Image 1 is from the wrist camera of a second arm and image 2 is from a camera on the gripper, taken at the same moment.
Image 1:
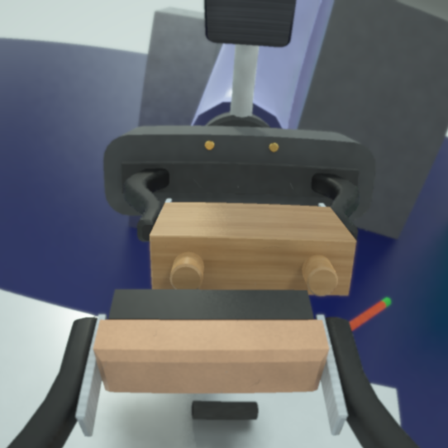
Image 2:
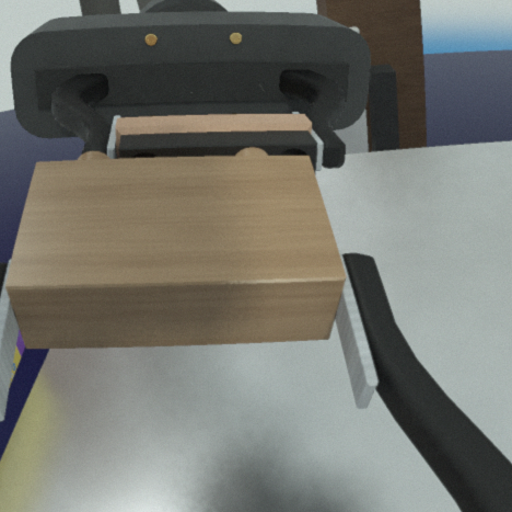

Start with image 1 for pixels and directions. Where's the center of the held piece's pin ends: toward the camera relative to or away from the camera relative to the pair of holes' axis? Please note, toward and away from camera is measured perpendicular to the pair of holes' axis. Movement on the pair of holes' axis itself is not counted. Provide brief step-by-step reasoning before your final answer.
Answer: Image 1: leading end at (255, 281), pair of holes at (211, 306)
Image 2: leading end at (172, 162), pair of holes at (219, 168)
Let g be the gap along the axis, d the offset away from image 1's camera, and s the offset to the right in image 1
s ≈ 12.1 mm
In image 1 it looks 6.8 mm out along the axis: 0.69 g - 0.72 d + 0.05 s = 6.8
In image 2 it looks -4.5 mm out along the axis: 0.37 g + 0.87 d - 0.32 s = -4.5
Solving: g = 5.7 mm, d = -3.1 mm
Final answer: Toward
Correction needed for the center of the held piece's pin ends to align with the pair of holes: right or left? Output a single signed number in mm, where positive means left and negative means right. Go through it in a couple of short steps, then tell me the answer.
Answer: Leading end at (255, 281), pair of holes at (211, 306)
Gap along the axis ≈ 5.6 mm
Pushed straight in, it lands at (256, 295)
Its miss has a component of 46.2 px right
Scale that way ≈ 3.82 px/mm
Offset = 46.2 / 3.82 = 12.1 mm
Final answer: +12.1
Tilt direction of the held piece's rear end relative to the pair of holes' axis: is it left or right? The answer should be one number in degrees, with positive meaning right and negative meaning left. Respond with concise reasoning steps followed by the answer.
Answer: Leading end at (255, 281)
30 mm back along its center line: (249, 243)
If it were straight, that would be at (248, 220)
The difference has a component of 0.5 px right
At about 3.08 px/mm, that's 0.5 / 3.08 = 0.2 mm
Its rear end leans asin(0.2 / 30) = 0° that way
Final answer: 0
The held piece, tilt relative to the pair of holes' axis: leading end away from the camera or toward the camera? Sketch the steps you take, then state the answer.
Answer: Leading end at (255, 281)
30 mm back along its center line: (249, 243)
If it were straight, that would be at (248, 220)
The difference has a component of 20.4 px away from the camera
At about 2.54 px/mm, that's 20.4 / 2.54 = 8.0 mm
Its rear end leans asin(8.0 / 30) = 15° that way, so its leading end points toward the camera
Final answer: Toward
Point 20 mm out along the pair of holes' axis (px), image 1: (211, 260)
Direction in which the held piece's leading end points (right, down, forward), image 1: [0.04, 0.45, -0.89]
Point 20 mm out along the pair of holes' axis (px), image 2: (229, 201)
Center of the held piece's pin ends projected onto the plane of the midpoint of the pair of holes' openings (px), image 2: (172, 154)
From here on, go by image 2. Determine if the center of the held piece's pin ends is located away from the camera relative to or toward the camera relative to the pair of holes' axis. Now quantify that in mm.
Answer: Toward, 6.1 mm
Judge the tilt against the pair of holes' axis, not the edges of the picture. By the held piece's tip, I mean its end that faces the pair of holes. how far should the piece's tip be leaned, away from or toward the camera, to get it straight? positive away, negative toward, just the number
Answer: +15°
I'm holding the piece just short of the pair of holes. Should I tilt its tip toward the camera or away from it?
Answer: Away from the camera.
